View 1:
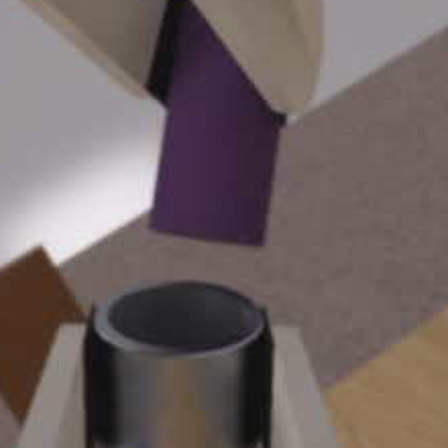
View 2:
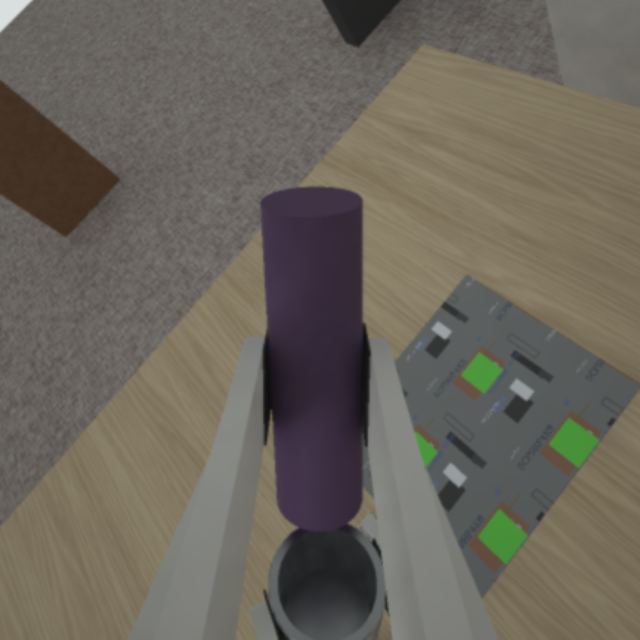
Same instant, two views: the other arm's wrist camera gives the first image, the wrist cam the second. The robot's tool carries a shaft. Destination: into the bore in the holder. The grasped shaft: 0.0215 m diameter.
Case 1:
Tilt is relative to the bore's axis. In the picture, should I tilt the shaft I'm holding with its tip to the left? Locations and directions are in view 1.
No

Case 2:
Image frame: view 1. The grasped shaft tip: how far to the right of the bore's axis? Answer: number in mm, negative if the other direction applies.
5

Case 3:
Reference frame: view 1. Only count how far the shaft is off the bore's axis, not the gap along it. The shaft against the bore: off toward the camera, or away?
away

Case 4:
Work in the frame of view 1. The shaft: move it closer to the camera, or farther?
Closer

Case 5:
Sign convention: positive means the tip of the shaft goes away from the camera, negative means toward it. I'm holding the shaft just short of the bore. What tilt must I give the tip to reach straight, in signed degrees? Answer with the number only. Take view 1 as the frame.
23

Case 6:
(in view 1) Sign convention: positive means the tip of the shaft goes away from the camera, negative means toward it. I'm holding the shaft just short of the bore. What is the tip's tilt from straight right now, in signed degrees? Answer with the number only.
-23
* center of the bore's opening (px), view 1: (178, 313)
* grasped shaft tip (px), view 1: (205, 238)
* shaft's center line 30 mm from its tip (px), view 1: (229, 79)
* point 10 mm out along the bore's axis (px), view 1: (178, 257)
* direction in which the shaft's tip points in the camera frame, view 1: [-0.15, 0.98, -0.13]
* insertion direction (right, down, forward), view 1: [0.00, 0.96, 0.26]
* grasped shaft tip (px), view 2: (319, 495)
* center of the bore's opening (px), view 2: (327, 581)
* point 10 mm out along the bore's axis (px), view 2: (327, 567)
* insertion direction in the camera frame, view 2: [0.02, 0.73, 0.68]
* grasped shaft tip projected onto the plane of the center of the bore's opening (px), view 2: (319, 507)
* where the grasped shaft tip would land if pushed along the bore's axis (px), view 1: (205, 276)

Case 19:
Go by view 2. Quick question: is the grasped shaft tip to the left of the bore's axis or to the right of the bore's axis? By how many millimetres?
left, 2 mm

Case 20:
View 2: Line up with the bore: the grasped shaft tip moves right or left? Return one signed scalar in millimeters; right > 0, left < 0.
2
